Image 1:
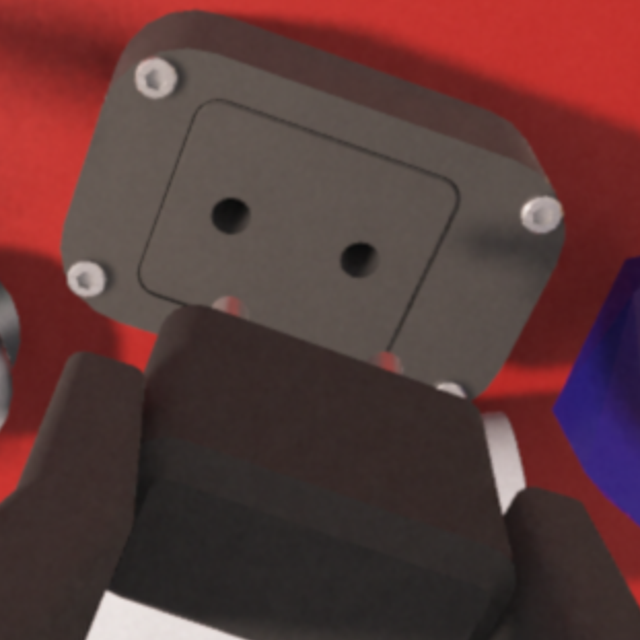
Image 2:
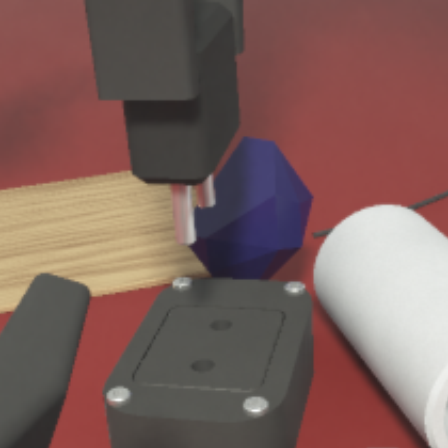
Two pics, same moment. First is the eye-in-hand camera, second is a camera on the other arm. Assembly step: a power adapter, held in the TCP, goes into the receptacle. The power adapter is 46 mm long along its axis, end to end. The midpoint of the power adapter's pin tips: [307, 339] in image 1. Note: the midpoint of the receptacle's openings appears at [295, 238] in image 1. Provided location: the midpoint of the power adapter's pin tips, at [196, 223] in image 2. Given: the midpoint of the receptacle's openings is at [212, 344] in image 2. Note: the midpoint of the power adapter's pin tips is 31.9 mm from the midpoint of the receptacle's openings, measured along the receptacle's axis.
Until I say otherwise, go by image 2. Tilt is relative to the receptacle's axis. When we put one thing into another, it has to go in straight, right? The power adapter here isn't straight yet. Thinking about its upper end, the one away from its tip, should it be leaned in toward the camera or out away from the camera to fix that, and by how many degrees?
Out away from the camera, 3 degrees.
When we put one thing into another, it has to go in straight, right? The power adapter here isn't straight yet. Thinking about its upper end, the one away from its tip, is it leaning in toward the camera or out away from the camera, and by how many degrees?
In toward the camera, 3 degrees.
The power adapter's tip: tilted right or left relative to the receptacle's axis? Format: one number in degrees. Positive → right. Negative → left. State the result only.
1
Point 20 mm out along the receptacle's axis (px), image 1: [299, 302]
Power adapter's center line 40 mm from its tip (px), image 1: [300, 548]
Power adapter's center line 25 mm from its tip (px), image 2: [186, 118]
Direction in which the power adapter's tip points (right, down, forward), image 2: [0.08, 0.88, 0.47]
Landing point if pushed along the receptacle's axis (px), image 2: [207, 344]
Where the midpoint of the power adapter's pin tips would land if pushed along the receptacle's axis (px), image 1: [299, 230]
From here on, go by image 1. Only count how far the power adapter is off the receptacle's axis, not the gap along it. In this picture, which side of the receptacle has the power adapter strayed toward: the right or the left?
It has strayed toward the right.
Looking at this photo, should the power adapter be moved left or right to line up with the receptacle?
It should be moved left.
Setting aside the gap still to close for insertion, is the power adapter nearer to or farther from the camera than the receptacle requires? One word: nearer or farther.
nearer
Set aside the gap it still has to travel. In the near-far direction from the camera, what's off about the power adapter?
It's too near the camera.
